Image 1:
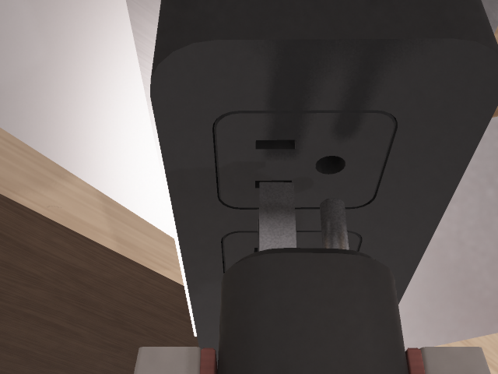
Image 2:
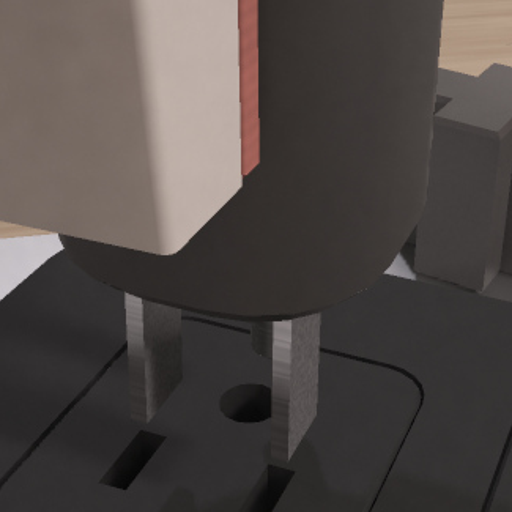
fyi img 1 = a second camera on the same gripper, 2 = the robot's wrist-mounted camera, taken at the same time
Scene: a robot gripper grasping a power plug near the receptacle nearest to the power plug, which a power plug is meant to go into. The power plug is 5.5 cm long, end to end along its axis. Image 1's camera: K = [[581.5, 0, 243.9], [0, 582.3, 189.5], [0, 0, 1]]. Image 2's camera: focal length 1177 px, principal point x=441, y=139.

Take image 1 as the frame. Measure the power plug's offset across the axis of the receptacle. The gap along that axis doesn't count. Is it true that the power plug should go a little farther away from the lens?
No
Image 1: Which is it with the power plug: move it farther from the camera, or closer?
Move it closer to the camera, 2.5 mm.
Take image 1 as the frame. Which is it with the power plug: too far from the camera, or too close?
Too far from the camera, 2.5 mm.
